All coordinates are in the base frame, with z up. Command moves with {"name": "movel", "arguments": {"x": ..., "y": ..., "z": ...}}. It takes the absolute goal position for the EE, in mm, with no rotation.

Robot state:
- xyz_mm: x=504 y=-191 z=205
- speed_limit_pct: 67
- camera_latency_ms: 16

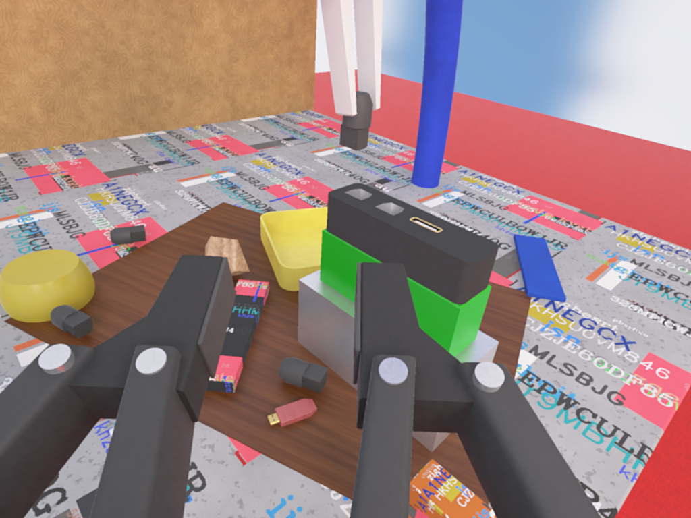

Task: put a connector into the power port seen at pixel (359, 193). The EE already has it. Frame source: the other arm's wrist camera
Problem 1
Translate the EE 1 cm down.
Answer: {"name": "movel", "arguments": {"x": 504, "y": -191, "z": 195}}
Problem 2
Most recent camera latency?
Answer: 16 ms
